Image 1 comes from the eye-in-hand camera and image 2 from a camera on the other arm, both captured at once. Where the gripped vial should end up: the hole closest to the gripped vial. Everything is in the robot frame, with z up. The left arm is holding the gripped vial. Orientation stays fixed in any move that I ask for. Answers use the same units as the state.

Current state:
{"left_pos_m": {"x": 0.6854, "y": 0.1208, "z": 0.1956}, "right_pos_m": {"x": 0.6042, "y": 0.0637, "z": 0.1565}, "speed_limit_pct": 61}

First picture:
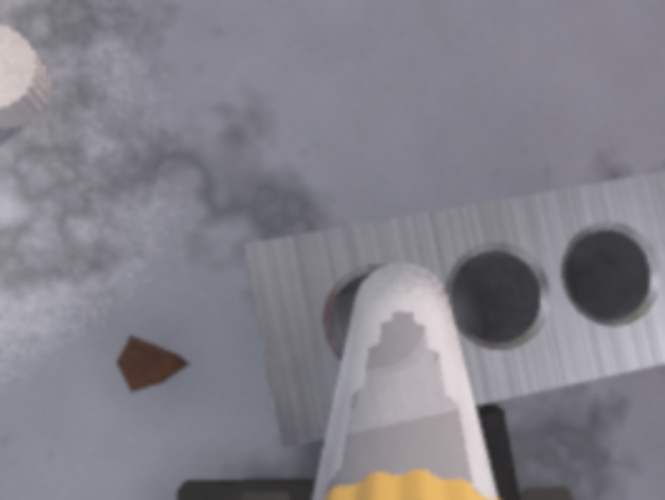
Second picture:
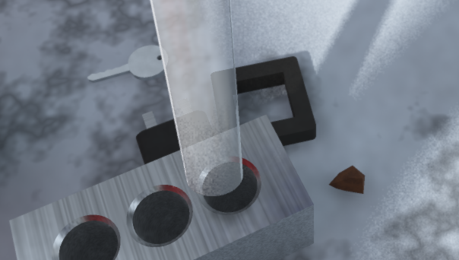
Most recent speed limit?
61%
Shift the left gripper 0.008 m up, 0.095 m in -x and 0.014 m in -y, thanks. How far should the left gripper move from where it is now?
{"x": -0.0950, "y": -0.0140, "z": 0.0080}
